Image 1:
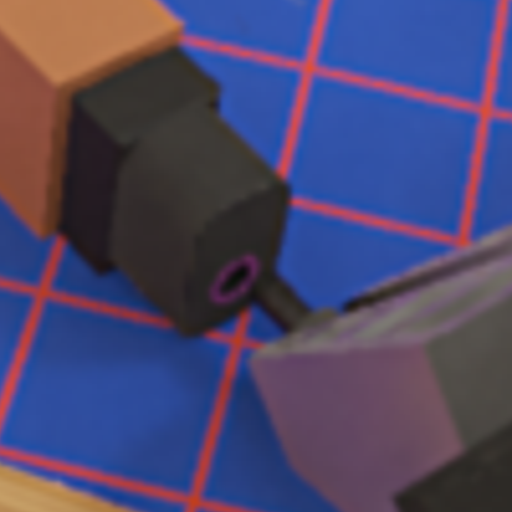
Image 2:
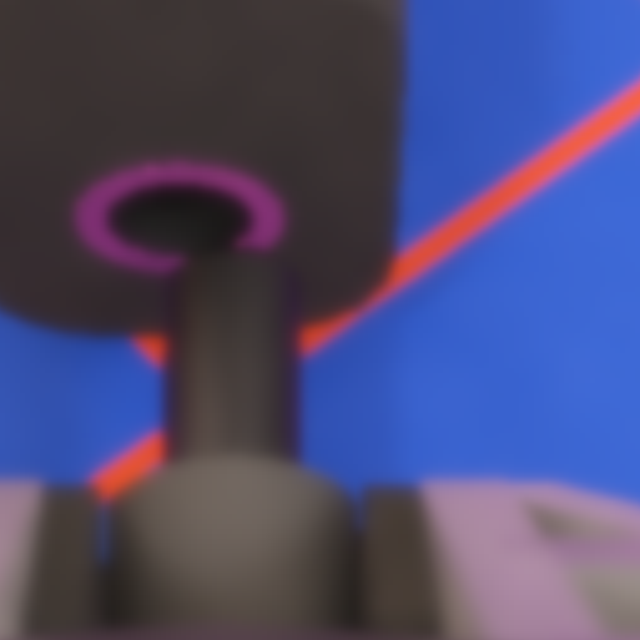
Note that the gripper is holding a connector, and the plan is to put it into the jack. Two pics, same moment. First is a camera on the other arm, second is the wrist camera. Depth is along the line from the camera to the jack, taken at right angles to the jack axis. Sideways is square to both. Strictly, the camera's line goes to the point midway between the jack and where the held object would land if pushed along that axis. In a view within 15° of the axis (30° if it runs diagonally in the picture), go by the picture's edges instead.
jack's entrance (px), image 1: [234, 279]
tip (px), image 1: [259, 281]
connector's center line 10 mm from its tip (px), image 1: [305, 328]
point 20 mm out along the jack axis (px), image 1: [324, 373]
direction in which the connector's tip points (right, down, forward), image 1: [-0.50, -0.64, 0.58]
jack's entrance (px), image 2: [180, 219]
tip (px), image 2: [232, 267]
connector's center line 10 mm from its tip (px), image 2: [232, 491]
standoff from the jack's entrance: 2.9 mm
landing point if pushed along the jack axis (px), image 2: [232, 205]
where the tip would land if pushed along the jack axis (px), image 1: [247, 268]
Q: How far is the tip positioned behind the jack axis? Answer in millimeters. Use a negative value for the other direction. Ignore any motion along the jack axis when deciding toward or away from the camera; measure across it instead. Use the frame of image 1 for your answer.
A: 0.3
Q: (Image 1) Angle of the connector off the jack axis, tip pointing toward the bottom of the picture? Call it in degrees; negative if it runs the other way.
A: 0.0
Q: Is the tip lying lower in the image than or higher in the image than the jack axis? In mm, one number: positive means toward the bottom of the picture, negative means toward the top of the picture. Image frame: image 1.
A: -2.3
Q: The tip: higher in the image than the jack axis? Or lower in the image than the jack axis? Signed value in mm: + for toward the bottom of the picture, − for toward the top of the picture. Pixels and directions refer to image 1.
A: -2.3
